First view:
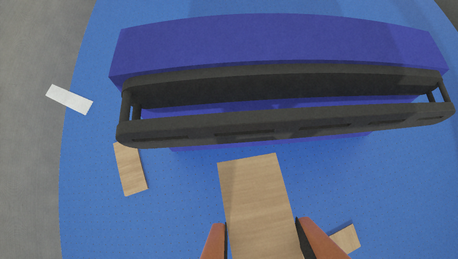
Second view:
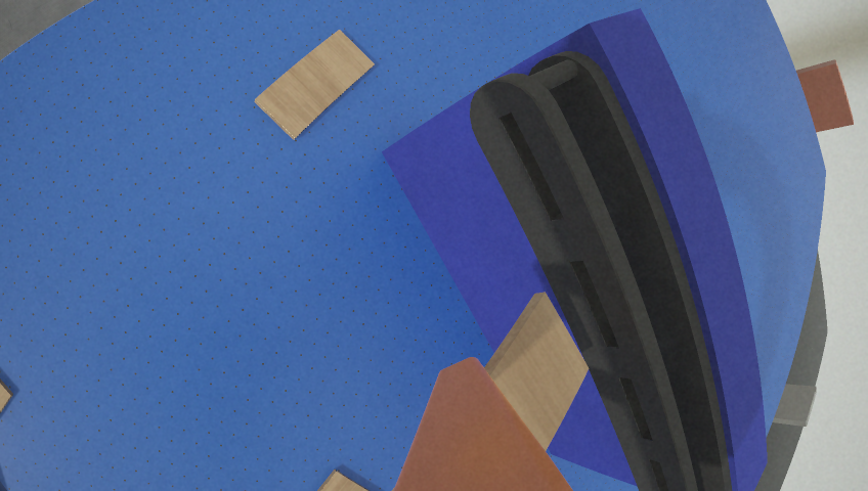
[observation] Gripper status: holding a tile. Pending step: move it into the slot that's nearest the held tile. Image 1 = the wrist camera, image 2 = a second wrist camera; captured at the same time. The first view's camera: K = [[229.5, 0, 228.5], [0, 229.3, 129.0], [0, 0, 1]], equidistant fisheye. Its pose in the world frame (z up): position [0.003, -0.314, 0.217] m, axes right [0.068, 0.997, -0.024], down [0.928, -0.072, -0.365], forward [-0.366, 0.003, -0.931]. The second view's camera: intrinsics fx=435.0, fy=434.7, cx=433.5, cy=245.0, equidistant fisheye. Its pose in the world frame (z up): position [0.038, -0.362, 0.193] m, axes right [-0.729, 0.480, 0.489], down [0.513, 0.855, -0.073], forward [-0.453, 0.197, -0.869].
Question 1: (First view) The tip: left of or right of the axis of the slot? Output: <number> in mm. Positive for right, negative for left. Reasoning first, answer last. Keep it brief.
Tip at (246, 158), slot at (244, 133)
Gap along the axis ≈ 11.4 mm
Pushed straight in, it lands at (244, 135)
Its miss has a component of 1.0 px left
Scale that way ≈ 2.18 px/mm
Offset = 1.0 / 2.18 = 0.5 mm
=> -0.5
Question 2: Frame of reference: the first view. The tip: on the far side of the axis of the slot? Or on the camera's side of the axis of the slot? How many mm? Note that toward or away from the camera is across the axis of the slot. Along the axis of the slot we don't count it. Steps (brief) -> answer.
The first view: tip at (246, 158), slot at (244, 133)
The second view: tip at (563, 332), slot at (595, 306)
Let g be the gap along the axis, d the offset away from the first view's camera, and s the offset to the right in the first view
s ≈ -0.4 mm
In the first view it looks 11.6 mm out along the axis: 0.94 g + 0.35 d = 11.6
In the second view it looks -1.6 mm across the axis (right is positive): -0.54 d + 0.84 s = -1.6
Solving: g = 11.5 mm, d = 2.3 mm
=> 2.3 mm to the far side
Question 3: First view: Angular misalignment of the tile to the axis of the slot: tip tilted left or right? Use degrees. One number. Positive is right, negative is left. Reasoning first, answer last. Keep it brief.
Tip at (246, 158)
30 mm back along its center line: (260, 224)
If it were straight, that would be at (252, 226)
The difference has a component of 8.3 px right
At about 2.43 px/mm, that's 8.3 / 2.43 = 3.4 mm
Its back end leans asin(3.4 / 30) = 7° that way, so its tip points left
=> -7
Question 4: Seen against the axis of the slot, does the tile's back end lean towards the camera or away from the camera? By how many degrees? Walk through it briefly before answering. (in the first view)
If it were straight, the tile would be seen about 76° from end-on
It's seen about 65° from end-on
Its back end leans 76 - 65 = 11° towards the camera, so its tip points away from the camera
=> 11° towards
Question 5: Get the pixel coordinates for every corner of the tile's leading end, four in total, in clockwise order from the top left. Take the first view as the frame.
(216, 162), (275, 152), (274, 155), (217, 165)
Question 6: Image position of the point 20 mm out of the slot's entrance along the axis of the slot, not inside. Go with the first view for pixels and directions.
(249, 176)
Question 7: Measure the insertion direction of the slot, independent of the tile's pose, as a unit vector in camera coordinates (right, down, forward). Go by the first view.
[-0.07, -0.93, 0.37]
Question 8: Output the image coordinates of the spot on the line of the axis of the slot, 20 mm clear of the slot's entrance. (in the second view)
(550, 356)
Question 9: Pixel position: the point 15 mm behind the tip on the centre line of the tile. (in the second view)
(538, 377)
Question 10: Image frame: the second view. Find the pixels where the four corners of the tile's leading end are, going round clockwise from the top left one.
(535, 292), (545, 291), (589, 367), (579, 368)
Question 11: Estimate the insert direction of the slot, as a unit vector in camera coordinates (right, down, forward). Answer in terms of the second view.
[0.73, -0.51, 0.45]
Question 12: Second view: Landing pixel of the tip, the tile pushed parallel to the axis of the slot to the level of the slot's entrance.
(588, 305)
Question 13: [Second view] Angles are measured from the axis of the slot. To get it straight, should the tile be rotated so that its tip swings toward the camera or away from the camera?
Toward the camera
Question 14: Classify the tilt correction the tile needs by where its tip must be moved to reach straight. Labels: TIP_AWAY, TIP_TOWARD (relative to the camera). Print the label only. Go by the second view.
TIP_TOWARD
